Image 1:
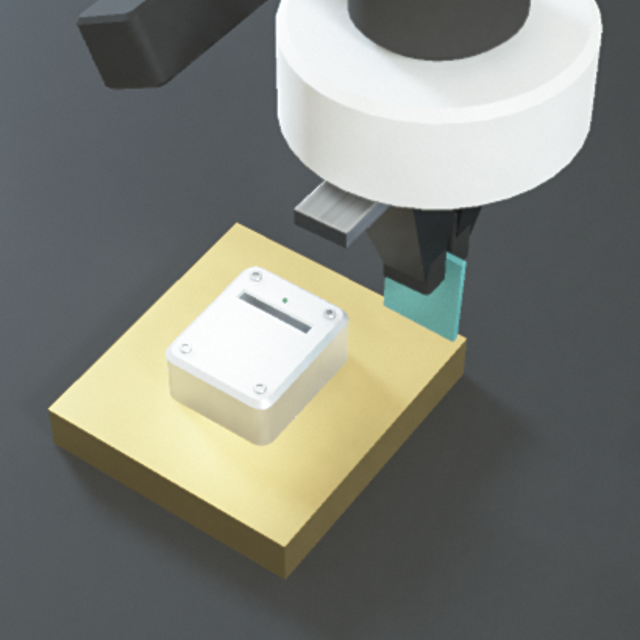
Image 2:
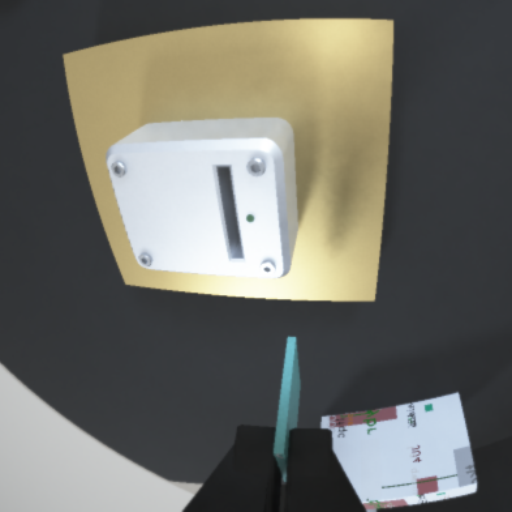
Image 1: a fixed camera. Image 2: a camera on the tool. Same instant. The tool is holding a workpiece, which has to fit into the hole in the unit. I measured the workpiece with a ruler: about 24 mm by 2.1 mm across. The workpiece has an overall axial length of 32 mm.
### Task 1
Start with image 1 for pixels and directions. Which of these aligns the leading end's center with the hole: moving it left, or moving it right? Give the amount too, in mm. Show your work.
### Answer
Leading end at [419, 322], hole at [275, 311]
Gap along the axis ≈ 9.0 mm
Pushed straight in, it lands at [418, 342]
Its miss has a component of 144.0 px right
Scale that way ≈ 3.41 px/mm
Offset = 144.0 / 3.41 = 42.2 mm
Answer: 42.2 mm left

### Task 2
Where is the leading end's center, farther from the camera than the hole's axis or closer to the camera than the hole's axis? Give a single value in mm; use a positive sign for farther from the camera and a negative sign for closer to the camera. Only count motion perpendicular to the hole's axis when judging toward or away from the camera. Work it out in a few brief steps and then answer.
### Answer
Image 1: leading end at [419, 322], hole at [275, 311]
Image 2: leading end at [294, 362], hole at [229, 217]
Let g be the gap along the axis, d the offset away from image 1's camera, and s the offset to the right in image 1
s ≈ 42.2 mm
In image 1 it looks -4.2 mm out along the axis: 0.67 g + 0.74 d - 0.04 s = -4.2
In image 2 it looks 27.9 mm out along the axis: 0.58 g - 0.74 d + 0.34 s = 27.9
Solving: g = 8.8 mm, d = -11.4 mm
Answer: -11.4

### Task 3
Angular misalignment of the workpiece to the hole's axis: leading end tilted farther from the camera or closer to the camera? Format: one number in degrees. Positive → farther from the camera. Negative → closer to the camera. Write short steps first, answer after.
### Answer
Leading end at [419, 322]
10 mm back along its center line: [422, 298]
If it were straight, that would be at [421, 298]
The difference has a component of 0.2 px farther from the camera
At about 2.6 px/mm, that's 0.2 / 2.6 = 0.1 mm
Its rear end leans asin(0.1 / 10) = 1° that way, so its leading end points closer to the camera
Answer: -1

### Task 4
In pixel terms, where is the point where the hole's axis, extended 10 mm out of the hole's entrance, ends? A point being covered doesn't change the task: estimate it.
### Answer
[274, 288]

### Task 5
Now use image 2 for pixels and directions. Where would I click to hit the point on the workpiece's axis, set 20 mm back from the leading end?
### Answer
[288, 425]

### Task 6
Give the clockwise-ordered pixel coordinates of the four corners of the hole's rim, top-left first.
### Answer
[215, 167], [228, 167], [242, 260], [231, 259]

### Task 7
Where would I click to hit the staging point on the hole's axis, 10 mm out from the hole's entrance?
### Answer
[216, 242]

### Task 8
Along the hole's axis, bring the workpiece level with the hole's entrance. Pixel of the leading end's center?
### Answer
[297, 338]
